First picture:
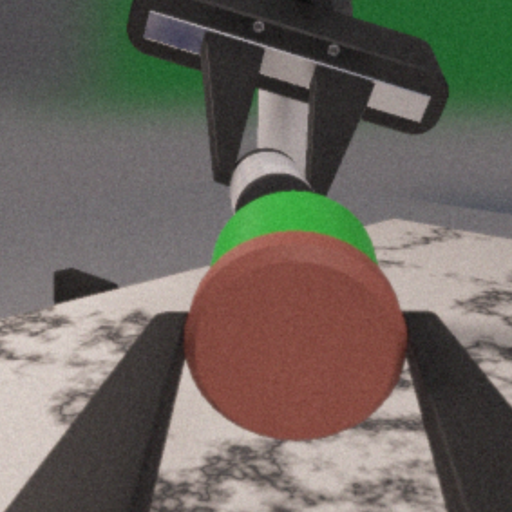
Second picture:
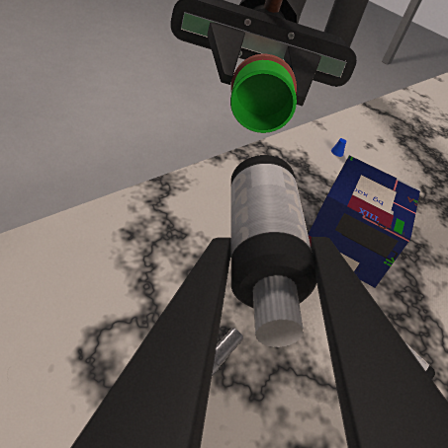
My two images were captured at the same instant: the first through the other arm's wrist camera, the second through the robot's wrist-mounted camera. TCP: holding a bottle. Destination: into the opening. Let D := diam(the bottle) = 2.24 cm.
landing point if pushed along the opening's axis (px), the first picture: [276, 321]
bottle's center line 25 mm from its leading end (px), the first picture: [271, 198]
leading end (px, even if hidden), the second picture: [262, 177]
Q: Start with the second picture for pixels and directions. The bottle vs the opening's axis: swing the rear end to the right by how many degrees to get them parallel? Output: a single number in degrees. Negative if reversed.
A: -5
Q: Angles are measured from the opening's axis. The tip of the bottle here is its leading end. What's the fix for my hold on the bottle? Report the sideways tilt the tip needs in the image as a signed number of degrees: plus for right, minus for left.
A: 5°
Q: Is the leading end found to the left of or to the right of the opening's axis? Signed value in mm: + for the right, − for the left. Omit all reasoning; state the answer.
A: 0.3
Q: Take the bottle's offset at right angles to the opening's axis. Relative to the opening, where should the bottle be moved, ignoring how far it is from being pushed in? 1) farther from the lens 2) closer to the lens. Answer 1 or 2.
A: 2
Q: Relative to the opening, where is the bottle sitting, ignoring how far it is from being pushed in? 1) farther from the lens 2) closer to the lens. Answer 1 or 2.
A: 1
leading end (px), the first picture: [279, 222]
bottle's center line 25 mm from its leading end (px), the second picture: [268, 228]
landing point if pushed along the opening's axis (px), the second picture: [263, 126]
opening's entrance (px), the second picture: [263, 102]
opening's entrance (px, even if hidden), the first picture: [294, 267]
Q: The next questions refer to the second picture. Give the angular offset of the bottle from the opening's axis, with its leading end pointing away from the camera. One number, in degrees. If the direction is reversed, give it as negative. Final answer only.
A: -8
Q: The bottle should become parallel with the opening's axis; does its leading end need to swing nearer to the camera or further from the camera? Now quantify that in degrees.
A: 8 degrees further
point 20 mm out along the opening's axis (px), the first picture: [293, 225]
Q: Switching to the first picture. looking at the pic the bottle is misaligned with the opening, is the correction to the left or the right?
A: to the right
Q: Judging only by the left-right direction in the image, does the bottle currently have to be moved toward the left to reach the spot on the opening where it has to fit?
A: No
